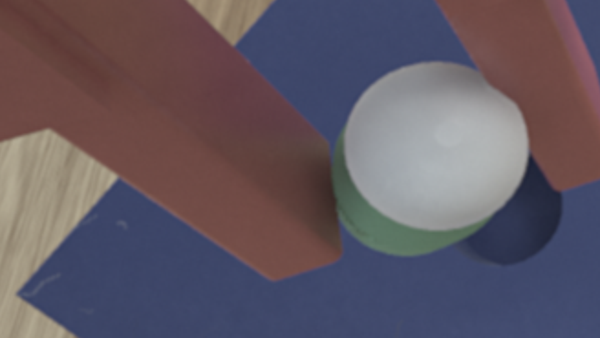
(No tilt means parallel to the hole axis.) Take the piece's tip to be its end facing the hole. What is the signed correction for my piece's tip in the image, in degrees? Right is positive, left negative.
21°
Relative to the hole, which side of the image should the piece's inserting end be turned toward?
Right
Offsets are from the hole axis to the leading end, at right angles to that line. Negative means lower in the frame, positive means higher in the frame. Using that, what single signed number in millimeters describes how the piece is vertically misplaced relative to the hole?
-1.1 mm
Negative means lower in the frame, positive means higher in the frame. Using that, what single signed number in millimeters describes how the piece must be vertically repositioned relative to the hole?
+1.1 mm
